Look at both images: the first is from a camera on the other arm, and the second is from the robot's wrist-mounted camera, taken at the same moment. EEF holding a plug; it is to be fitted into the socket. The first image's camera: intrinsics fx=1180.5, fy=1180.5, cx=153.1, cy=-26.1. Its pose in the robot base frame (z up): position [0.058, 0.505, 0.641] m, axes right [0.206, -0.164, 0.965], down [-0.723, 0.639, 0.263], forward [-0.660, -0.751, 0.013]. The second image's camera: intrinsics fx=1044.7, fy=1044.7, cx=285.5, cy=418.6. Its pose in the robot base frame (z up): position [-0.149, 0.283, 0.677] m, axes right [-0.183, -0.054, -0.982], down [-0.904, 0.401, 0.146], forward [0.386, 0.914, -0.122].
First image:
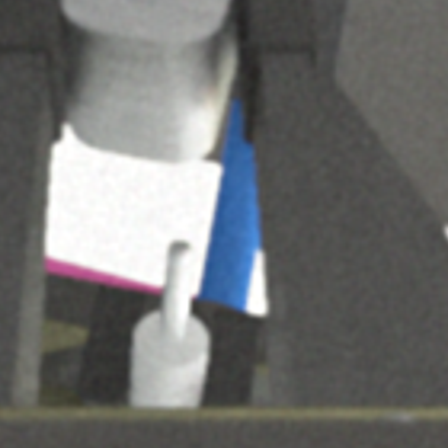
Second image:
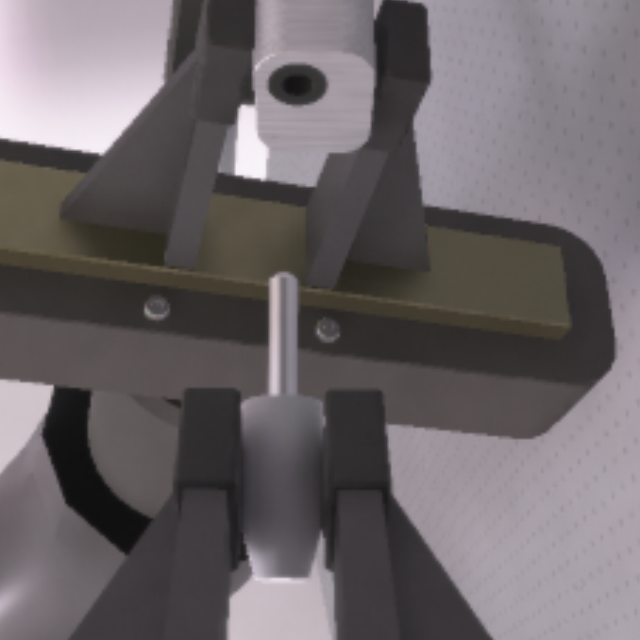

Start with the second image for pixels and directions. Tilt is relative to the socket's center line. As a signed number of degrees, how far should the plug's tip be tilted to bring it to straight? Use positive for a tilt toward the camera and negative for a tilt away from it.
-11°
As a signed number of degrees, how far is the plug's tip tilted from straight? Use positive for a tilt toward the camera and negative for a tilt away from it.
+11°
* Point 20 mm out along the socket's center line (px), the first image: (177, 173)
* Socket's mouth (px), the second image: (297, 84)
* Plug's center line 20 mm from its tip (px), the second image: (282, 418)
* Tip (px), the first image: (180, 244)
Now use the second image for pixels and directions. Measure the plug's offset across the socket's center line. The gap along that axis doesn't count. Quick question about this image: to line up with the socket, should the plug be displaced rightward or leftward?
It should be displaced rightward.
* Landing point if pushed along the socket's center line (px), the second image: (286, 104)
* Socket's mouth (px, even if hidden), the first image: (181, 68)
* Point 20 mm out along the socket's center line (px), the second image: (296, 199)
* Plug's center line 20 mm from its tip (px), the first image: (170, 348)
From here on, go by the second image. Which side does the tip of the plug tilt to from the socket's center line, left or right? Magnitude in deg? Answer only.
1° left
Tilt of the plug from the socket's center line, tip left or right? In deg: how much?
1° left
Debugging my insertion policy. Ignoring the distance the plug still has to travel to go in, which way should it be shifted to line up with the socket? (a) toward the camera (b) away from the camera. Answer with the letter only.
a
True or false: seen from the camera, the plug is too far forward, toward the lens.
False
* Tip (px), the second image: (283, 276)
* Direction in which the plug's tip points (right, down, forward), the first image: [0.06, -0.87, -0.49]
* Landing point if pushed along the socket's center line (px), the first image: (187, 94)
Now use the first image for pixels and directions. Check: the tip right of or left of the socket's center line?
Right
